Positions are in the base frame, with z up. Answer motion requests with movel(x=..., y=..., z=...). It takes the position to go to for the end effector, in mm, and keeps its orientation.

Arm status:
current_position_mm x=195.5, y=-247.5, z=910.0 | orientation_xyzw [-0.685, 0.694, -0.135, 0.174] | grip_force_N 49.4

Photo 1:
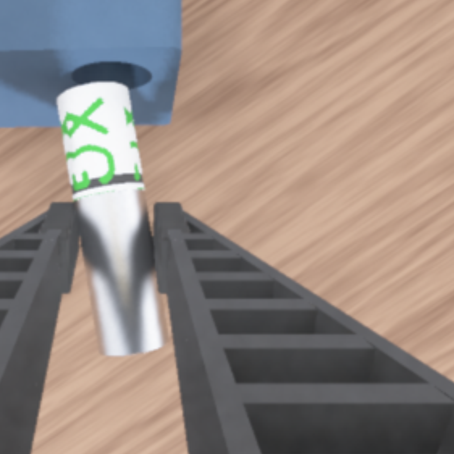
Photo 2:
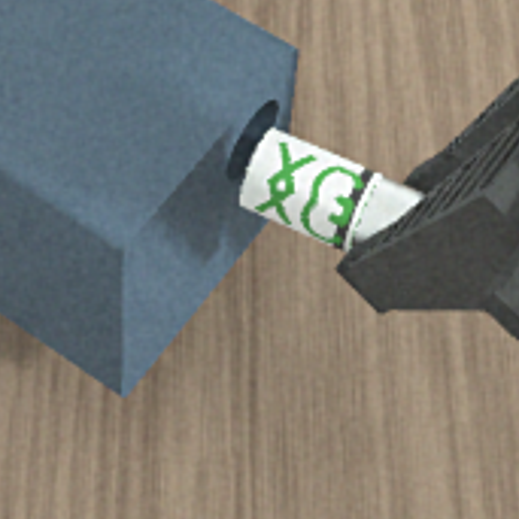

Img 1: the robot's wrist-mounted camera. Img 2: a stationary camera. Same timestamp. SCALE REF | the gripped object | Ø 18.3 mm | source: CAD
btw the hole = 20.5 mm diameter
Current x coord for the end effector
195.5 mm
